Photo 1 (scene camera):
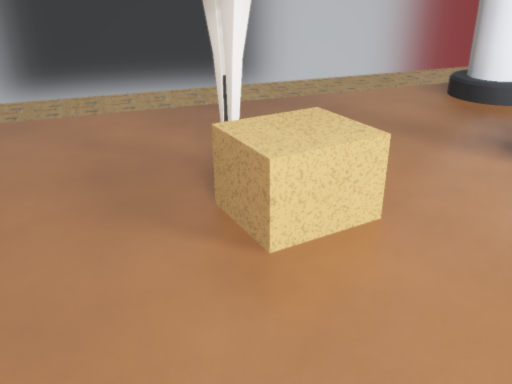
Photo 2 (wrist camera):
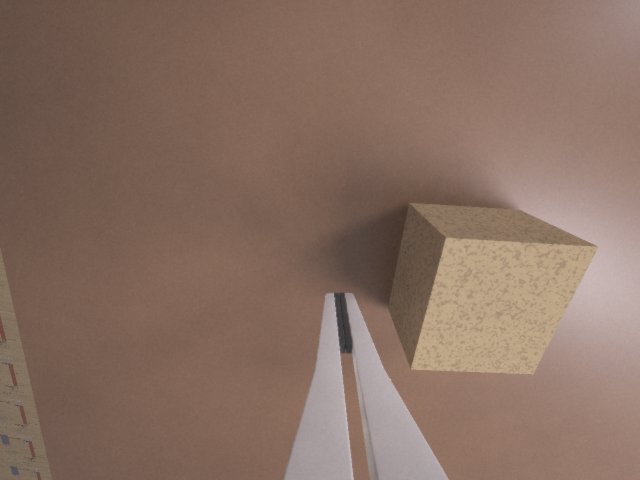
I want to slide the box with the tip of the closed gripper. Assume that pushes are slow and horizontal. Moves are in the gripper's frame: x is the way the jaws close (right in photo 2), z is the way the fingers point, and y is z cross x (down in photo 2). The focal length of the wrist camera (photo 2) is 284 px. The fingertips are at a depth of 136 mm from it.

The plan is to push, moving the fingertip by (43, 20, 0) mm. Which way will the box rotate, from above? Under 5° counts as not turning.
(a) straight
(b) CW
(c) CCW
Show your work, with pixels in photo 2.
The push goes from (339, 296) to (421, 328).
In photo 2, it goes mostly right.
The center of mass is at (468, 284). Projected to the push's height, it's at (474, 292).
The push's line passes below the center of mass.
Pushing right, below the center of mass, turns it counterclockwise.
Answer: c
